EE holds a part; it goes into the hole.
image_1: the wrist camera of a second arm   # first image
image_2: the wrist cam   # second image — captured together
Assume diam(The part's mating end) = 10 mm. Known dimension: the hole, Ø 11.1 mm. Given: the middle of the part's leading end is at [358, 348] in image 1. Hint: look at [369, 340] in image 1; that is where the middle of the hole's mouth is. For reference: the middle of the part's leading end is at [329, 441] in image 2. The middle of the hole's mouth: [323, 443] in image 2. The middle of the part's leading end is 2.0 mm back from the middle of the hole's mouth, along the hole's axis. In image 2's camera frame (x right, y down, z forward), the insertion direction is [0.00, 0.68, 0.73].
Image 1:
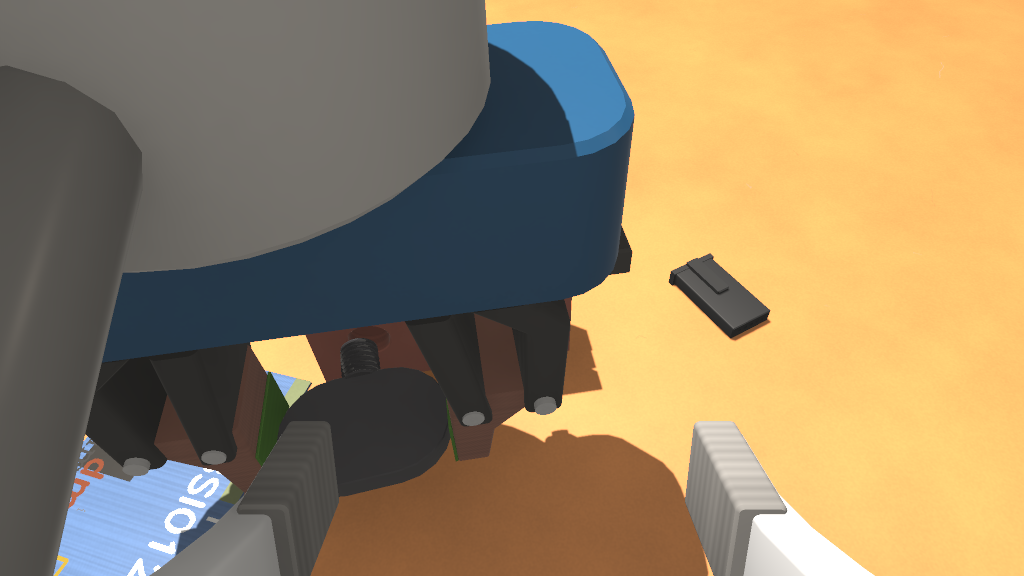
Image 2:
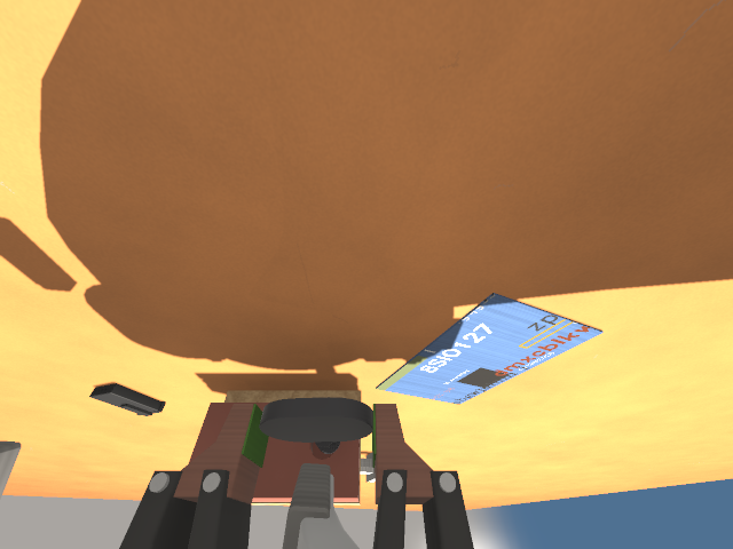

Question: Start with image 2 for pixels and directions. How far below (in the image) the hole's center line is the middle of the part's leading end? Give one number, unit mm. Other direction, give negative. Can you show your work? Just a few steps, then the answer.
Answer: Tip at [329, 441], hole at [323, 443]
Gap along the axis ≈ 2.0 mm
Pushed straight in, it lands at [330, 442]
Its miss has a component of 0.9 px toward the top of the picture
Scale that way ≈ 2.64 px/mm
Offset = 0.9 / 2.64 = 0.3 mm
Answer: -0.3
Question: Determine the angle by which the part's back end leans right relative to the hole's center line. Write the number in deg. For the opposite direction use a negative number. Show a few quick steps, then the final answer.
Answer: Tip at [329, 441]
30 mm back along its center line: [314, 416]
If it were straight, that would be at [321, 419]
The difference has a component of 7.6 px left
At about 2.85 px/mm, that's 7.6 / 2.85 = 2.7 mm
Its back end leans asin(2.7 / 30) = 5° that way, so its tip points right
Answer: -5
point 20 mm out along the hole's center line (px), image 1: [368, 403]
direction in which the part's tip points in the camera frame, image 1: [-0.24, -0.73, 0.65]
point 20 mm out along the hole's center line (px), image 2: [317, 430]
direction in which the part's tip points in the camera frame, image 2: [0.09, 0.71, 0.70]
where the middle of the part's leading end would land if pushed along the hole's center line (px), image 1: [359, 342]
